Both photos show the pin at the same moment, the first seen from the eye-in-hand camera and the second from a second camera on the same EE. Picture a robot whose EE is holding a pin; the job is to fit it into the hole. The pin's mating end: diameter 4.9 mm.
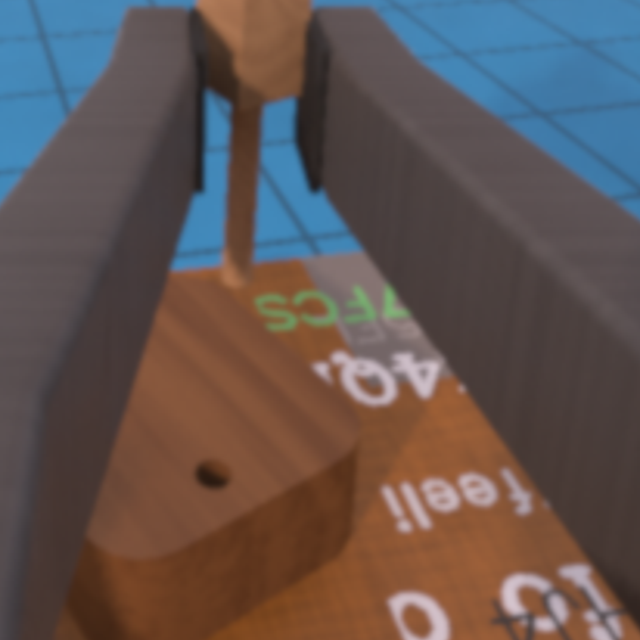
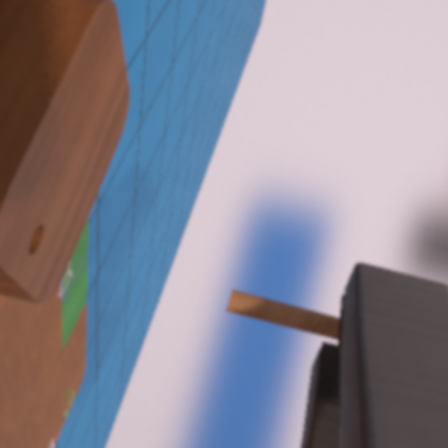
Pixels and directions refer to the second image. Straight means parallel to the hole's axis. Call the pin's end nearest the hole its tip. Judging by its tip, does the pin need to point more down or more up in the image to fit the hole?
down

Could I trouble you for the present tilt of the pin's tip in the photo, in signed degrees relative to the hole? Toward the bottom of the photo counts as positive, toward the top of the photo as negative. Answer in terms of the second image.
-2°
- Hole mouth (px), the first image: [213, 474]
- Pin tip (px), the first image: [237, 277]
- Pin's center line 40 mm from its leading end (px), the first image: [250, 45]
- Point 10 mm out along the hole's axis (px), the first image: [214, 426]
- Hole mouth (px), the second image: [36, 239]
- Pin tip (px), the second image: [229, 300]
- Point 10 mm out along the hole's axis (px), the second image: [87, 251]
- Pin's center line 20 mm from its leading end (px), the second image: [317, 323]
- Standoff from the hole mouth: 41 mm
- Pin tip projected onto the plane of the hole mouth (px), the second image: [31, 256]
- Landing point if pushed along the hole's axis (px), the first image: [230, 484]

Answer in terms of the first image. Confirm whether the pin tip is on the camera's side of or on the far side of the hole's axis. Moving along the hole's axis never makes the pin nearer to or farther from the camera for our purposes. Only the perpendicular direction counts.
Camera's side

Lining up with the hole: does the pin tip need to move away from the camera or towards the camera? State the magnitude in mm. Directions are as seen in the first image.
Away, 2 mm
